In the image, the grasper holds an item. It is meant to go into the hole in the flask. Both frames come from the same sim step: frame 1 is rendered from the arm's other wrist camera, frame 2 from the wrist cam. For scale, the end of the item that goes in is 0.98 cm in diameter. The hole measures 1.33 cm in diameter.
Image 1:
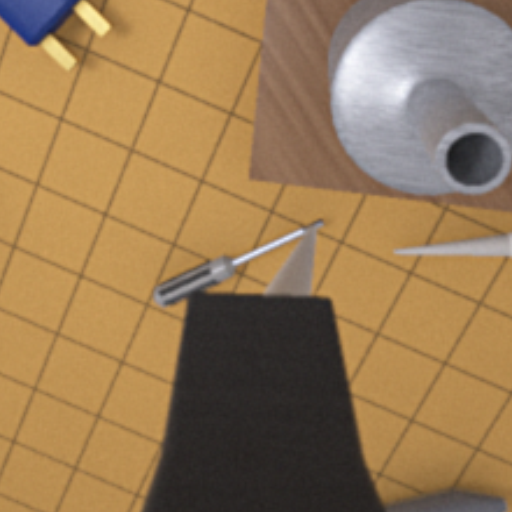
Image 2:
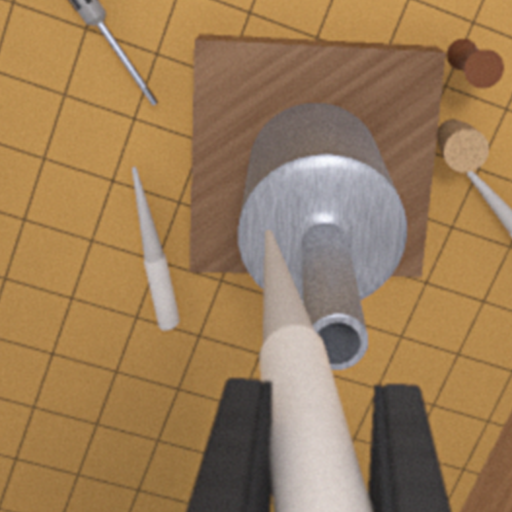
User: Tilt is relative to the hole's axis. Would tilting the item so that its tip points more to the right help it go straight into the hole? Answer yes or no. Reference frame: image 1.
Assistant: no

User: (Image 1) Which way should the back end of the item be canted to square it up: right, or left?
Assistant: It should be canted right.

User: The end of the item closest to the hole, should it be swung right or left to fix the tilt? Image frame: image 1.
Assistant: It should be swung left.

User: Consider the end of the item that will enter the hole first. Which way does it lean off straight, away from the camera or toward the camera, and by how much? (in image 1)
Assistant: Away from the camera, 8°

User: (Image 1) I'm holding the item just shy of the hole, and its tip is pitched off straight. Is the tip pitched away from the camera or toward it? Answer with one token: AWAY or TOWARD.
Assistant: AWAY

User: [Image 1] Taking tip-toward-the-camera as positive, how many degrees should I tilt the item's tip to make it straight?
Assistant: 8 degrees

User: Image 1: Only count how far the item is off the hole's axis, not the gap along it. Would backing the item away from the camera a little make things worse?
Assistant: Yes

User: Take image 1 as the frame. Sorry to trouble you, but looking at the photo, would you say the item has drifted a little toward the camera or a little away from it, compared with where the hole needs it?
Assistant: away

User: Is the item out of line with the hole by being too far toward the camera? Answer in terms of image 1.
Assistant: No

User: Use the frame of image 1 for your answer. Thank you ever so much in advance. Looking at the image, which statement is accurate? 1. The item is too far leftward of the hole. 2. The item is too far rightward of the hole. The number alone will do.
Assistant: 1

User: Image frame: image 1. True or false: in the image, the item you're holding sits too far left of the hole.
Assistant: True
